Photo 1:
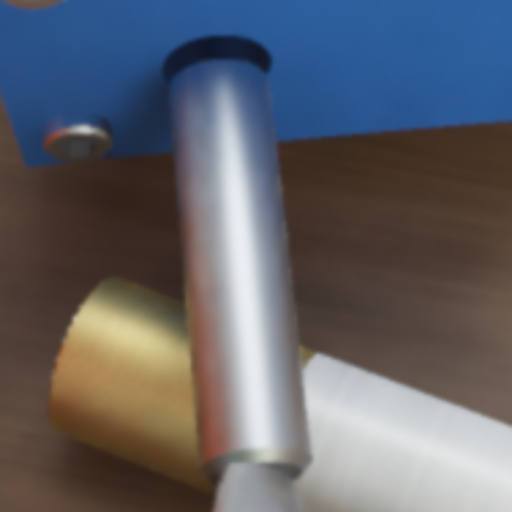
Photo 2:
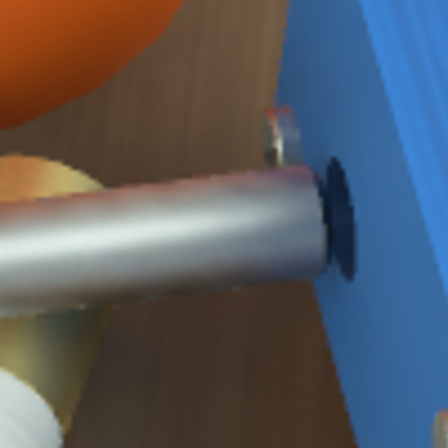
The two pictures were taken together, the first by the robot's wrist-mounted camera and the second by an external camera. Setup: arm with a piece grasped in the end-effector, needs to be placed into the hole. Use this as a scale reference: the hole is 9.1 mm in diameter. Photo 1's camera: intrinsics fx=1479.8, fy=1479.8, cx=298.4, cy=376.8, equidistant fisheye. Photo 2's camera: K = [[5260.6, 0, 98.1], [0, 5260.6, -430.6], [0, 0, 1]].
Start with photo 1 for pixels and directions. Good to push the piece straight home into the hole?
Yes. It's lined up and straight, so slide it straight in.
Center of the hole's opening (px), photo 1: [217, 66]
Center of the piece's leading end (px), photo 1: [217, 79]
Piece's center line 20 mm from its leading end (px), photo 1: [239, 299]
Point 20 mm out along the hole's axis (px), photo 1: [238, 284]
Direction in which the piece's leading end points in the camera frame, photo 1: [-0.11, -0.93, 0.36]
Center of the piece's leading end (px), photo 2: [322, 219]
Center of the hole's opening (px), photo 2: [341, 219]
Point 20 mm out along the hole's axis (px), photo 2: [72, 253]
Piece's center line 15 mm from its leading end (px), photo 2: [120, 245]
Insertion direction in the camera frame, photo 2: [0.98, -0.10, 0.18]
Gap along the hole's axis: 1.4 mm
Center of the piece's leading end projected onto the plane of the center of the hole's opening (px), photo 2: [341, 216]
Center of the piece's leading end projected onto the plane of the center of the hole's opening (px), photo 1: [216, 64]
